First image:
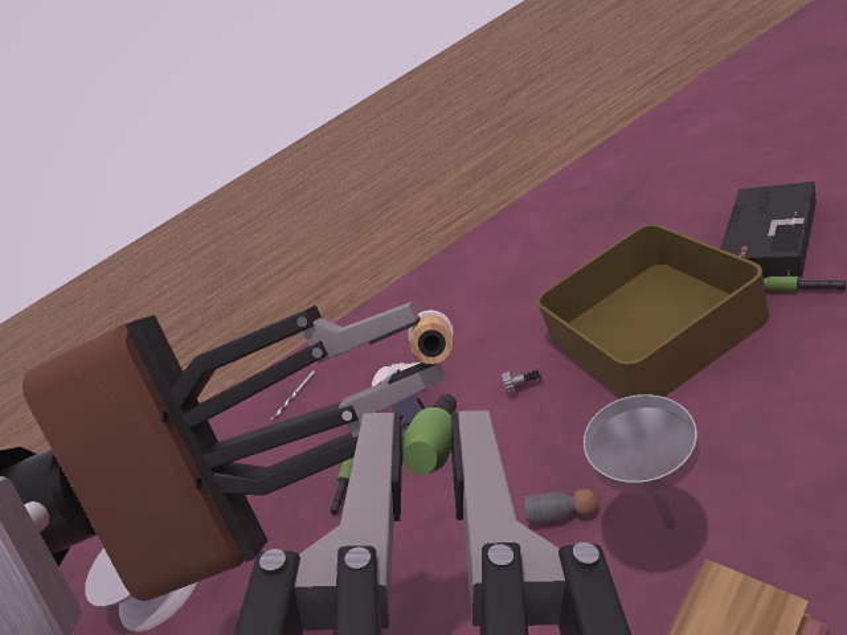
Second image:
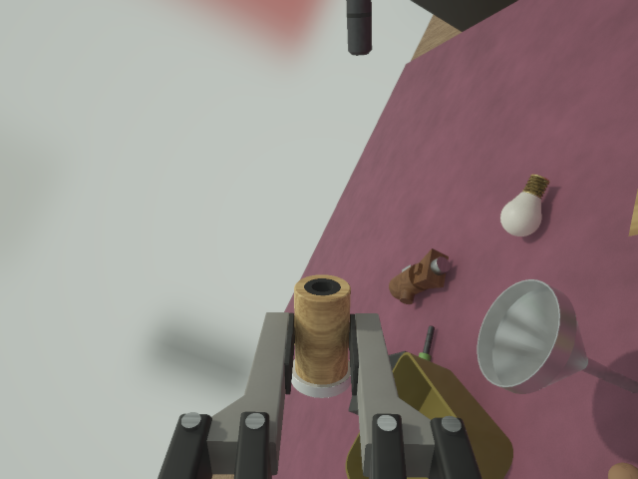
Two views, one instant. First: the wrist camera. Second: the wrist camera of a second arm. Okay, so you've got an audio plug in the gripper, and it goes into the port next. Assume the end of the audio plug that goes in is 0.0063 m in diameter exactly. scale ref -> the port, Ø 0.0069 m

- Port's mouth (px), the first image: (431, 343)
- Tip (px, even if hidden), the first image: (447, 403)
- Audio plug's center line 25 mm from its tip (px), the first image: (436, 424)
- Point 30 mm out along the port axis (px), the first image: (432, 355)
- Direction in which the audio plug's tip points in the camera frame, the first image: [0.15, -0.09, 0.98]
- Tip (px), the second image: (360, 54)
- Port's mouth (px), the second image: (322, 286)
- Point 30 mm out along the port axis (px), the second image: (323, 196)
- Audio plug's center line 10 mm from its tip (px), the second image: (359, 12)
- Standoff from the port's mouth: 69.0 mm
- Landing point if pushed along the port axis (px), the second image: (351, 287)
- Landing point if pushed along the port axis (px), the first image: (440, 363)

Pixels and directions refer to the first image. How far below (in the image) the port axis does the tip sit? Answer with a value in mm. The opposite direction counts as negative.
+8.4

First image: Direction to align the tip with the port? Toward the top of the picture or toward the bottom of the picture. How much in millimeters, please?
8.4 mm up

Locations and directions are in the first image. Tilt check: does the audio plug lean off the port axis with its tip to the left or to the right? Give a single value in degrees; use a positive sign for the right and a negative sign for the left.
+9

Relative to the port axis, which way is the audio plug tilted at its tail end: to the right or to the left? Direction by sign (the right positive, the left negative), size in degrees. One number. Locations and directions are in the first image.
-9
